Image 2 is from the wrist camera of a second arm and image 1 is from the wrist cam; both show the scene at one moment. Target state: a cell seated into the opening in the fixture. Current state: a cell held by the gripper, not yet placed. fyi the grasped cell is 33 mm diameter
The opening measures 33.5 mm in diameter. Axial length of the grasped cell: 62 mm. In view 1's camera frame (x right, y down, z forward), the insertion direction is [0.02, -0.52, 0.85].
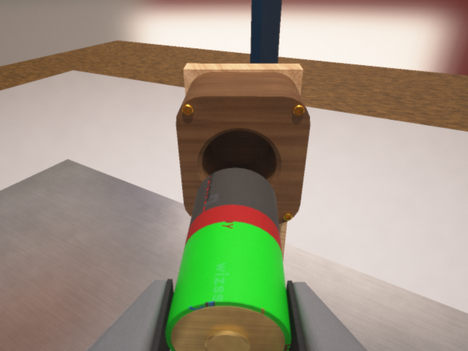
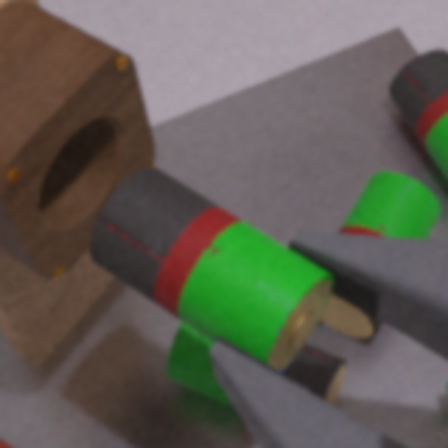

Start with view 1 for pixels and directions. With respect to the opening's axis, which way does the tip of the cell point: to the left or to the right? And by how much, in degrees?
right, 1°
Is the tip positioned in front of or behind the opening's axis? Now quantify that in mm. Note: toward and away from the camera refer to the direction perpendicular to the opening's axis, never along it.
behind, 7.4 mm
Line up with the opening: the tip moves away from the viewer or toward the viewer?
toward
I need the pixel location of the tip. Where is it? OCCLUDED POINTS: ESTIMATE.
[236, 201]
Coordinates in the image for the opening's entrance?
[239, 167]
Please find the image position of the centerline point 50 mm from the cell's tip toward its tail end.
[229, 305]
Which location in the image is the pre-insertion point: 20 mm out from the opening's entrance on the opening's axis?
[238, 192]
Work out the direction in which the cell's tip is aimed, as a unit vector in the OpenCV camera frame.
[0.04, -0.54, 0.84]
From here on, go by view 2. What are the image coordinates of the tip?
[127, 215]
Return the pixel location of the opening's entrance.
[83, 174]
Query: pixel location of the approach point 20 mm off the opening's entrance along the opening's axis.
[137, 206]
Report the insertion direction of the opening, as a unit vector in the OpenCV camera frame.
[-0.82, -0.47, 0.33]
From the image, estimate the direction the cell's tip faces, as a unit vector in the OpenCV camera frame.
[-0.81, -0.49, 0.32]
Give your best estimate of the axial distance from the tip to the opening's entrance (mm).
15.6 mm
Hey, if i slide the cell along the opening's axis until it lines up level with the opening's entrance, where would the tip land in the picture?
[86, 191]
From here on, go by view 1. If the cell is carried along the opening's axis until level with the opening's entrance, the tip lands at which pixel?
[236, 181]
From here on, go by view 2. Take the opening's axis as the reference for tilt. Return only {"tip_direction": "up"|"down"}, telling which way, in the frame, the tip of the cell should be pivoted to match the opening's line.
{"tip_direction": "down"}
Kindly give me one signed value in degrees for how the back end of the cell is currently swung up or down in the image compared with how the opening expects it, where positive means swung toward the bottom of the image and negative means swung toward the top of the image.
+2°
